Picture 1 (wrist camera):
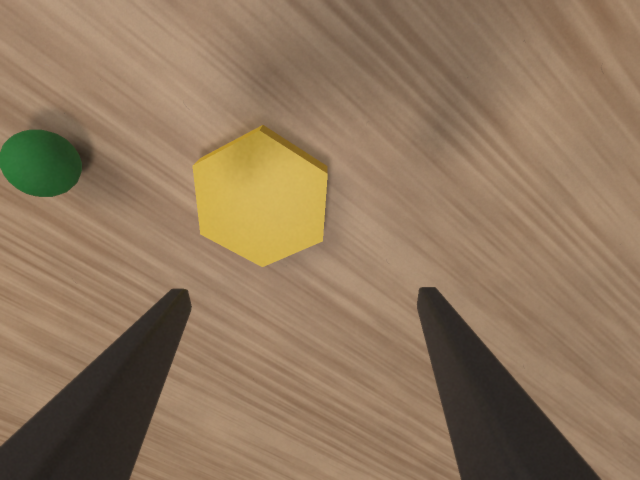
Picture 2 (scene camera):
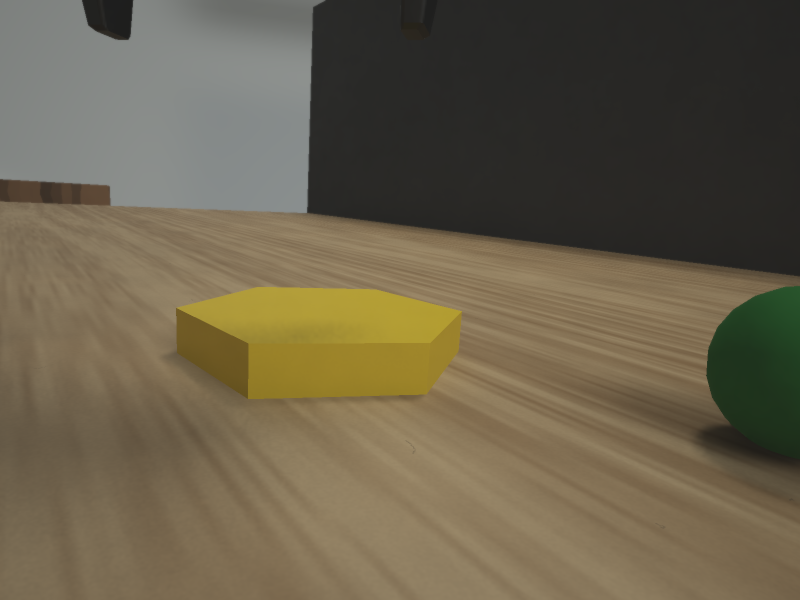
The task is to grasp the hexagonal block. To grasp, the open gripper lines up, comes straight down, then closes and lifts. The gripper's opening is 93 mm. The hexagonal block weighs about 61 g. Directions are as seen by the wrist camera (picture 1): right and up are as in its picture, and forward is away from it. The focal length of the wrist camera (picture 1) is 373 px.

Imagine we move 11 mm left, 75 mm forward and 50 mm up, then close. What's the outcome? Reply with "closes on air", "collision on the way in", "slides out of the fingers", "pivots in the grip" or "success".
collision on the way in

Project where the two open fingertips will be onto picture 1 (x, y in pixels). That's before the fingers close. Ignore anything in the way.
(215, 198) and (367, 196)

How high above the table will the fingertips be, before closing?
4 mm

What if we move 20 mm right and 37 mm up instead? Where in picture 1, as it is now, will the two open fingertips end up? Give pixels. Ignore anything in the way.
(238, 207) and (467, 205)

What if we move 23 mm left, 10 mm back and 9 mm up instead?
(122, 279) and (364, 277)

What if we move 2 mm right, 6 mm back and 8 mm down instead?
(189, 322) and (426, 321)

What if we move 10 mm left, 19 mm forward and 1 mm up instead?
(182, 289) and (384, 288)

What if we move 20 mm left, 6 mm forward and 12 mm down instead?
(147, 323) and (365, 322)

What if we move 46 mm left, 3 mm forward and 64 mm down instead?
(82, 450) and (304, 450)

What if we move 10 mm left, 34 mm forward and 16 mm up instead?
(194, 256) and (379, 254)
